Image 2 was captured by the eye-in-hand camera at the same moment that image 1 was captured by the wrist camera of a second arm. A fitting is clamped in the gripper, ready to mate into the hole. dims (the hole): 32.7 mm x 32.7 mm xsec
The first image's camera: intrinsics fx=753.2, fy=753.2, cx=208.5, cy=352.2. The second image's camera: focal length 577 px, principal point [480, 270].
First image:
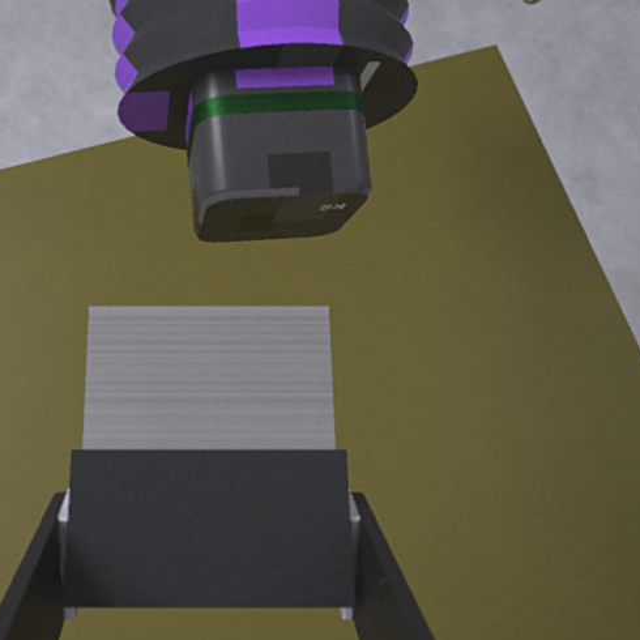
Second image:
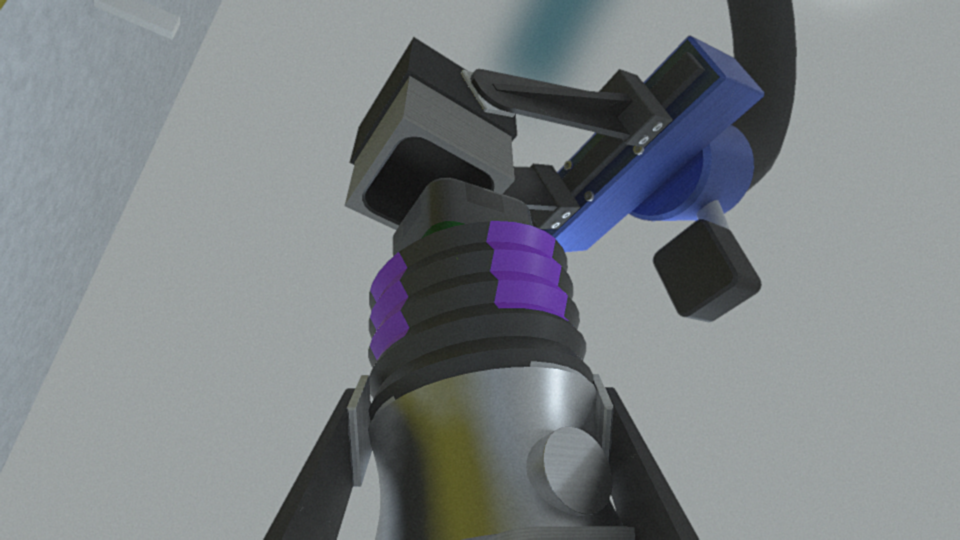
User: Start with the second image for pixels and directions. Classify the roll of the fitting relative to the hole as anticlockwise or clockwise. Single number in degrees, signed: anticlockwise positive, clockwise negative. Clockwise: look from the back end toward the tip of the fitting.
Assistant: 5
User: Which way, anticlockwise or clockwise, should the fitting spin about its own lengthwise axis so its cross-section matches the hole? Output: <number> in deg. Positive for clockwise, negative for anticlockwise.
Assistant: 5
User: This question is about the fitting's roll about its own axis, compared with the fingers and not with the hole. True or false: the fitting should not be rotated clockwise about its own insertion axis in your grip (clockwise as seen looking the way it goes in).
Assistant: True
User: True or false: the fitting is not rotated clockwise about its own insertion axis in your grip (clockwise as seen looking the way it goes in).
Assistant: False
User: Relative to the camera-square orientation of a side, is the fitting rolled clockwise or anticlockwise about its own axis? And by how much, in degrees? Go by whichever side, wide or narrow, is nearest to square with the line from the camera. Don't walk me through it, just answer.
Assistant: 32 degrees clockwise
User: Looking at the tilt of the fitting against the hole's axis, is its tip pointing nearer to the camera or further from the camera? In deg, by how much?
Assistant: 9 degrees nearer
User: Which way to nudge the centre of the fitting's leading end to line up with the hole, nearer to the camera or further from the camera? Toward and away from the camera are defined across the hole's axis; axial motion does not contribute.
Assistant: Further
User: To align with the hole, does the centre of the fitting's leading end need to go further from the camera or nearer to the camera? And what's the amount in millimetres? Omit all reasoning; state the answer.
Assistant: 10 mm further
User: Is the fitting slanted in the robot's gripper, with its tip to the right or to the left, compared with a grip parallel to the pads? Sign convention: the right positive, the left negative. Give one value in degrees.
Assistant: -5
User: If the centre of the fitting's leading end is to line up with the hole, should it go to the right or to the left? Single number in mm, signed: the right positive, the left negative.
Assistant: -10
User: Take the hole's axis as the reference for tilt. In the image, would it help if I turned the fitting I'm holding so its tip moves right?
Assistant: Yes
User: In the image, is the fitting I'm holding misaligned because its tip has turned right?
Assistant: No
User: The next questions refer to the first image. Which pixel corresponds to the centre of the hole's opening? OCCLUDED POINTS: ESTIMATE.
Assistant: [208, 341]
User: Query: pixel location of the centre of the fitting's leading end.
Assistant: [277, 219]
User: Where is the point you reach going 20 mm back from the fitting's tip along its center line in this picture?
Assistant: [268, 119]
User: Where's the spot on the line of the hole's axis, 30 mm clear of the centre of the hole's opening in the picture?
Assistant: [208, 196]
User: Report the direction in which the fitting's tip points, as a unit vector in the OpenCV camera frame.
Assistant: [0.08, 0.99, -0.11]
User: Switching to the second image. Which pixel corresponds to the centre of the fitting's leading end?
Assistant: [459, 221]
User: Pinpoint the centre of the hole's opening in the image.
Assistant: [427, 193]
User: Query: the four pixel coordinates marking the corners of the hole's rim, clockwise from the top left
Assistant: [407, 131], [500, 182], [444, 245], [357, 204]
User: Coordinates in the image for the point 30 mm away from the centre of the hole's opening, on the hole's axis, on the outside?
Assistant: [421, 261]
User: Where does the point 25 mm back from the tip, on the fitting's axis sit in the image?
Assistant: [467, 299]
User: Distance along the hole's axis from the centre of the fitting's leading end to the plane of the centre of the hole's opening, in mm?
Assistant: 23 mm
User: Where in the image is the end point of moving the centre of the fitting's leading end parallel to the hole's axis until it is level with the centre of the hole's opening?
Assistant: [461, 171]
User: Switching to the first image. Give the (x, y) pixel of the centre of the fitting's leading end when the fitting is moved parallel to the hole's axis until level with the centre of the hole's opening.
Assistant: [281, 334]
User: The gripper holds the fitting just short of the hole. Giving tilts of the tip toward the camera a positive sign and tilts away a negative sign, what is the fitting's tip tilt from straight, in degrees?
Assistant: -10°
